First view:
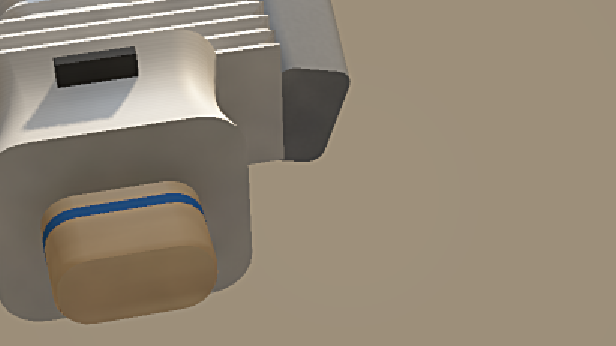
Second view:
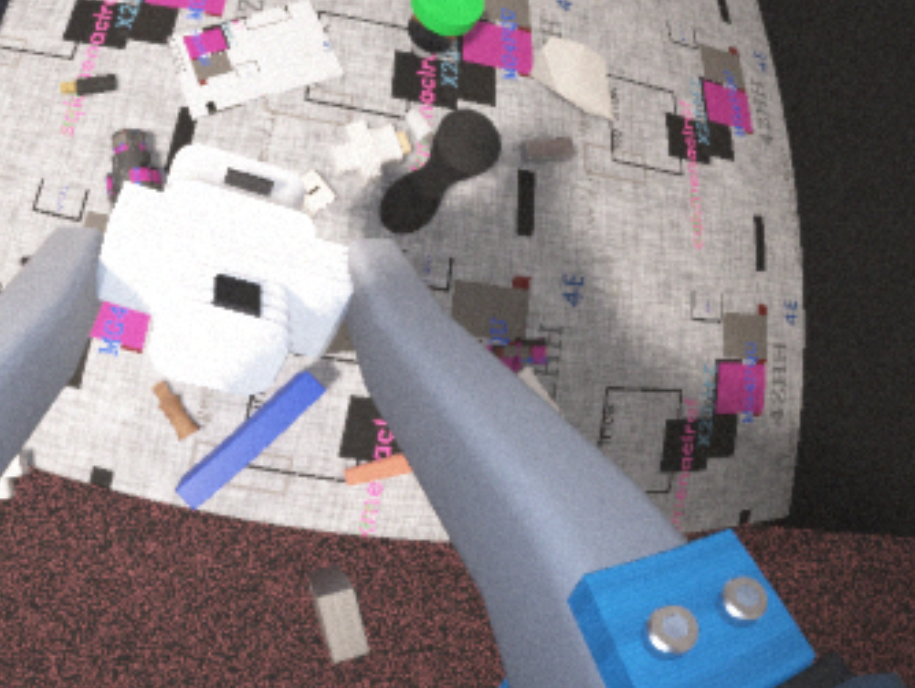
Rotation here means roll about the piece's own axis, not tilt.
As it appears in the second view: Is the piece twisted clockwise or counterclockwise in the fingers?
Clockwise

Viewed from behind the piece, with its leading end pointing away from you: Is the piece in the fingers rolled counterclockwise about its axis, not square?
No

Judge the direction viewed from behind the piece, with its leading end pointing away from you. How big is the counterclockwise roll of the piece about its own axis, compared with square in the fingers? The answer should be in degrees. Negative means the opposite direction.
-16
